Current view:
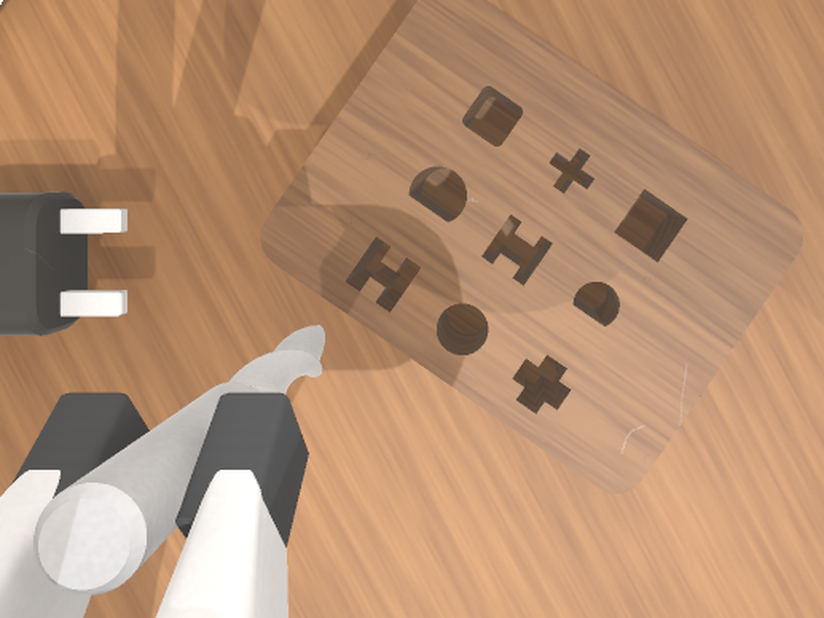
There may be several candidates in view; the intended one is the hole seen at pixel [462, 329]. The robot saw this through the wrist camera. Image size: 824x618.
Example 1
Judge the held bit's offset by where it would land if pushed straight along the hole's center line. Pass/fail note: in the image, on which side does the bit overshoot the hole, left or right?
Left
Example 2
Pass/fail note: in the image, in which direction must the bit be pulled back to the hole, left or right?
Right
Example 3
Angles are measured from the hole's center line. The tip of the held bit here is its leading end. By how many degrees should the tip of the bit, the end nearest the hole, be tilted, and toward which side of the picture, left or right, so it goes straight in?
2.7° to the right
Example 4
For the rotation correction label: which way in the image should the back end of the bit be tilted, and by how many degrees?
Left, 2.7°
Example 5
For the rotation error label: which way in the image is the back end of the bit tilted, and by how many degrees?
Right, 2.7°
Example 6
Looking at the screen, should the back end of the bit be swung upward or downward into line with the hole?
downward
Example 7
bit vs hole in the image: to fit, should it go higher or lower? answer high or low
high
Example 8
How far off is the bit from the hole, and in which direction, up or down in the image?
2.8 mm down
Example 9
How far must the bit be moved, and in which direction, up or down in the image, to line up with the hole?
2.8 mm up
